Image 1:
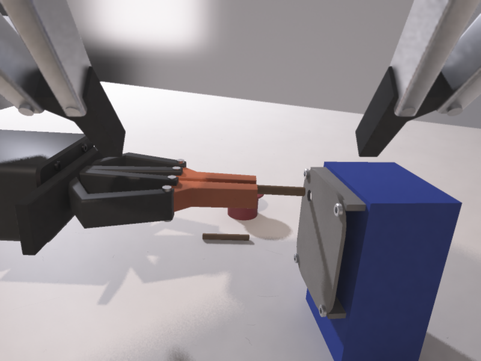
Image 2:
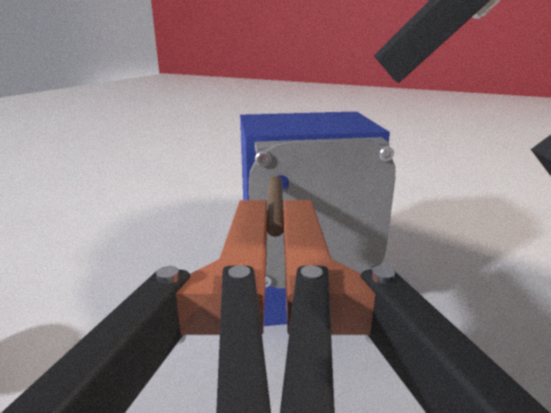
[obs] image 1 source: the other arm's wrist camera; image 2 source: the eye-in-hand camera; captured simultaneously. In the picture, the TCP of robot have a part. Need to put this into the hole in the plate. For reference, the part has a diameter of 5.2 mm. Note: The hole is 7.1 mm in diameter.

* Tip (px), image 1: (304, 191)
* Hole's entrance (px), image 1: (309, 196)
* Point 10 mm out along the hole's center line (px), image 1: (291, 196)
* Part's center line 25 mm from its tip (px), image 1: (260, 189)
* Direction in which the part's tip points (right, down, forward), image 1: [1.00, 0.05, 0.02]
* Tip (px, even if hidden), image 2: (275, 182)
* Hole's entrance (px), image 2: (280, 183)
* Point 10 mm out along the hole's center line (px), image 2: (284, 193)
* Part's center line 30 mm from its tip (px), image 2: (275, 216)
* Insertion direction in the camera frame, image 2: [-0.13, -0.41, 0.90]
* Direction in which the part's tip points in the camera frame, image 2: [0.00, -0.41, 0.91]
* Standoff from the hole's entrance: 2.1 mm
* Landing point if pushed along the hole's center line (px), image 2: (274, 180)
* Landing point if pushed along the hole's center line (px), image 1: (308, 191)
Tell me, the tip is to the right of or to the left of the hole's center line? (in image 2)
Left
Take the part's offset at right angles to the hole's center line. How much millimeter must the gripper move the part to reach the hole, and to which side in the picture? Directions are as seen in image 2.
1.7 mm to the right
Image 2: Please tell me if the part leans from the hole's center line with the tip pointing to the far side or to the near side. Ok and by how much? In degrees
Far side, 3°
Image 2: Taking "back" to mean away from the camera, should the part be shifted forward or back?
back
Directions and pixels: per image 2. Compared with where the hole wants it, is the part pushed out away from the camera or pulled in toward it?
Pulled in
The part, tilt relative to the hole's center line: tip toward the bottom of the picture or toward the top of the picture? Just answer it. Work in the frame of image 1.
Down
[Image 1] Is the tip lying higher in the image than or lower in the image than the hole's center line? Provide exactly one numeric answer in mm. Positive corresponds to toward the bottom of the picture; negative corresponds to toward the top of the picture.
-2.4
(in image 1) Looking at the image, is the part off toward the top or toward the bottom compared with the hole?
It's off toward the top of the image.
